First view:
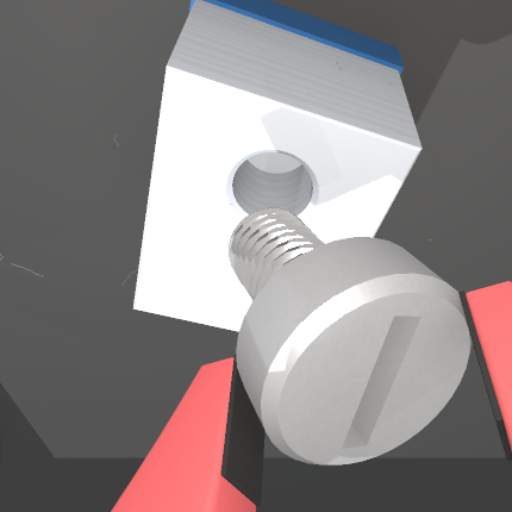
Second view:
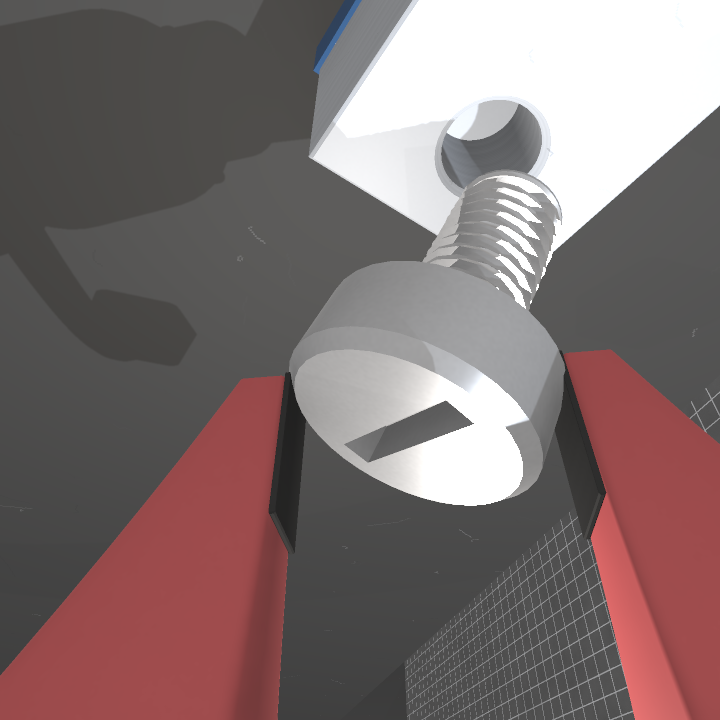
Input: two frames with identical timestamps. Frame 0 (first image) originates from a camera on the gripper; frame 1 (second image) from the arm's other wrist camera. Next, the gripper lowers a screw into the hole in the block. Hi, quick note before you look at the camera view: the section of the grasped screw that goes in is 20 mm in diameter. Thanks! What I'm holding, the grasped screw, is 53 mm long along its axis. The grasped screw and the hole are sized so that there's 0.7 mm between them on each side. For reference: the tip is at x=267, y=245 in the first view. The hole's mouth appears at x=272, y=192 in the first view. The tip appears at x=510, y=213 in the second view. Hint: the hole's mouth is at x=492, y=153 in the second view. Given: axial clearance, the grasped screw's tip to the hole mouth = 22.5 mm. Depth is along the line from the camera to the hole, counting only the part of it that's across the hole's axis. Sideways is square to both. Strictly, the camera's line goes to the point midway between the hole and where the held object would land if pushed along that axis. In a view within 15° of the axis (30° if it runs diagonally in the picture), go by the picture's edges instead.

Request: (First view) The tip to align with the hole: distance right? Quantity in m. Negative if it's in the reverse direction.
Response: 0.000
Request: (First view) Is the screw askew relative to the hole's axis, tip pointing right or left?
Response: left
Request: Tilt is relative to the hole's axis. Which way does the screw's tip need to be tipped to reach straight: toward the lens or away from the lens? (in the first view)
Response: Toward the lens, by 14.6°.
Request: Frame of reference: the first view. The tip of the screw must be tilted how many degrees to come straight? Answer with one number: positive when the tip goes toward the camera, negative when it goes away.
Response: +14.6°
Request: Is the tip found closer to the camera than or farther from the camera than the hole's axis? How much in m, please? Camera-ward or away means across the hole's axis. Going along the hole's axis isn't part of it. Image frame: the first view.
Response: 0.000 m
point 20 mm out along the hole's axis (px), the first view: x=269, y=239
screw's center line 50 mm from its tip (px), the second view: x=409, y=418
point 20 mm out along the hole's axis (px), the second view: x=507, y=205
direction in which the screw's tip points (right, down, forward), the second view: [0.43, -0.72, 0.55]
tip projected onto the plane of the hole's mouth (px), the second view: x=493, y=154
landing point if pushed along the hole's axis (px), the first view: x=271, y=191
